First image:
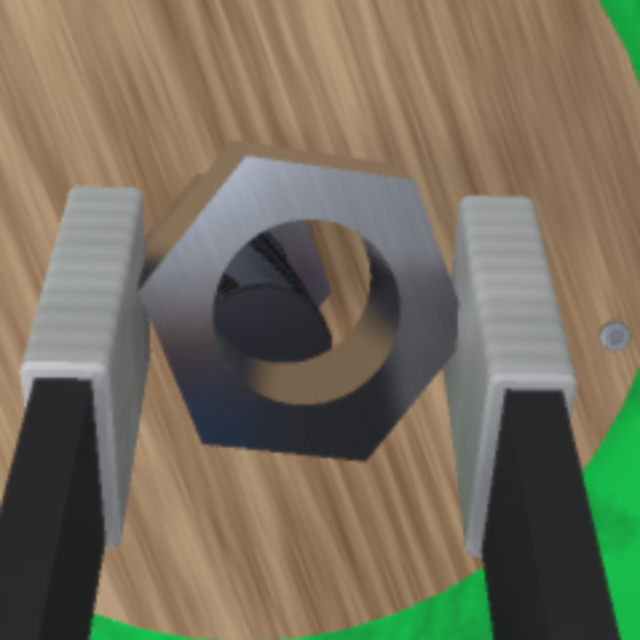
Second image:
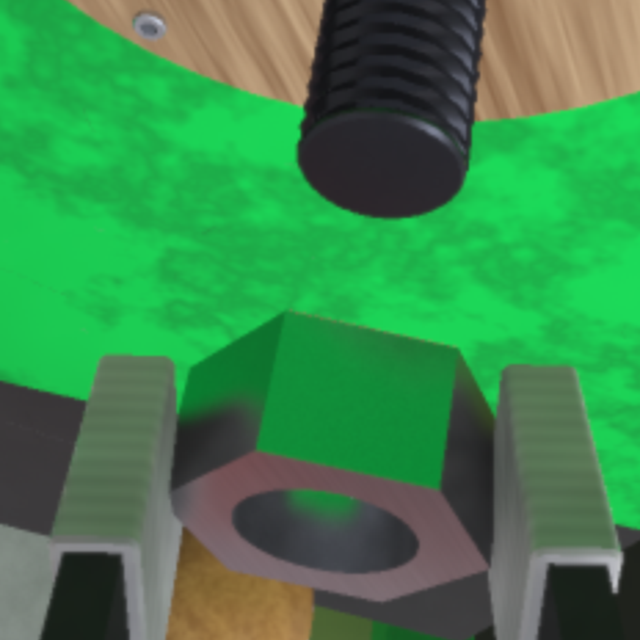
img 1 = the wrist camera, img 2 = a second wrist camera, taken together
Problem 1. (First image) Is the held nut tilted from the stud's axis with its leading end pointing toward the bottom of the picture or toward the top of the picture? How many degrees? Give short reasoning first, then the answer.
Leading end at x=286, y=280
10 mm back along its center line: x=298, y=298
If it were straight, that would be at x=295, y=296
The difference has a component of 2.7 px toward the bottom of the picture
At about 8.64 px/mm, that's 2.7 / 8.64 = 0.3 mm
Its tail end leans asin(0.3 / 10) = 2° that way, so its leading end points toward the top of the picture
So: up, 2°
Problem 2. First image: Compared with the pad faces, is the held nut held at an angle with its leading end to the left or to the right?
left
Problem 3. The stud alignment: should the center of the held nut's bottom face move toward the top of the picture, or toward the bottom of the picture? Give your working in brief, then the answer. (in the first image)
Leading end at x=286, y=280, stud at x=263, y=352
Gap along the axis ≈ 22.1 mm
Pushed straight on, it lands at x=269, y=252
Its miss has a component of 99.4 px toward the top of the picture
Scale that way ≈ 7.1 px/mm
Offset = 99.4 / 7.1 = 14.0 mm
So: down
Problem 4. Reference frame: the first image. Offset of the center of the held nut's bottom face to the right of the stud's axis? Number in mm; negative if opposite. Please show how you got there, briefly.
Leading end at x=286, y=280, stud at x=263, y=352
Gap along the axis ≈ 22.1 mm
Pushed straight on, it lands at x=269, y=252
Its miss has a component of 6.3 px to the right
Scale that way ≈ 7.2 px/mm
Offset = 6.3 / 7.2 = 0.9 mm
So: 0.9
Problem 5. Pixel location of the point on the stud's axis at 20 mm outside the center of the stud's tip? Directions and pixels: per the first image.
x=277, y=389
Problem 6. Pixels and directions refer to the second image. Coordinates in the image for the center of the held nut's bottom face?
x=348, y=399
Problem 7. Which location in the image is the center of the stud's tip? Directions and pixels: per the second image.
x=381, y=171
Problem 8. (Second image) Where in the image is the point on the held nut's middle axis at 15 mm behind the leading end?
x=327, y=517
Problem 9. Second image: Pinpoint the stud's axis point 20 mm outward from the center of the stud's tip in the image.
x=359, y=320
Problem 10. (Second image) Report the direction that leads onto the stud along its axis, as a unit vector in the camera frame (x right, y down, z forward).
[0.13, -0.87, 0.47]
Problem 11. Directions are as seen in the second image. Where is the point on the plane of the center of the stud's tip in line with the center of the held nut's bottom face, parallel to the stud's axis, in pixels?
x=371, y=241
